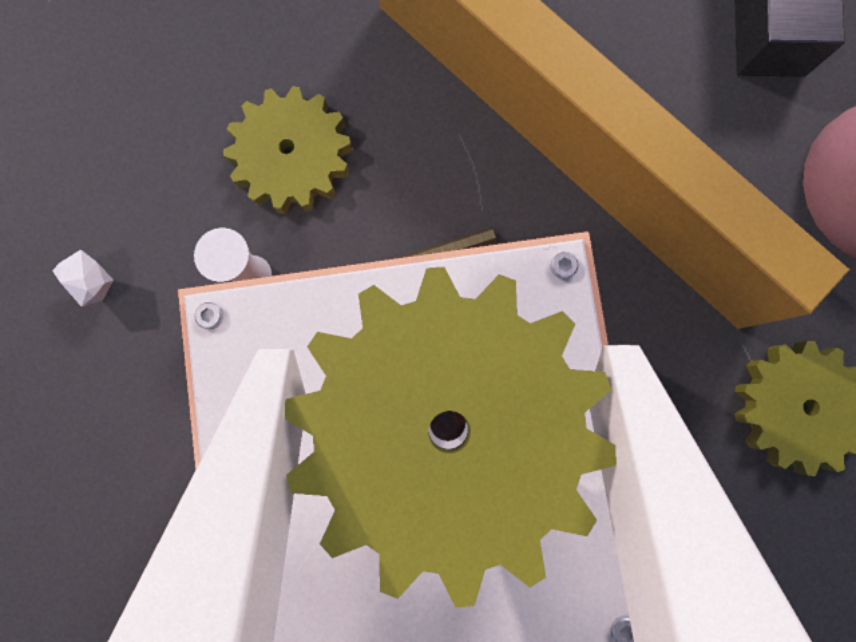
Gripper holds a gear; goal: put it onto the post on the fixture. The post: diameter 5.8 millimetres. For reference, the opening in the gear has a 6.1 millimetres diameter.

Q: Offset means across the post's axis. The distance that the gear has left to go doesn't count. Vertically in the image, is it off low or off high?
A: Low

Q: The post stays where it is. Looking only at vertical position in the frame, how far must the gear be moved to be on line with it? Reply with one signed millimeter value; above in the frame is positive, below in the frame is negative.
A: +0.9 mm
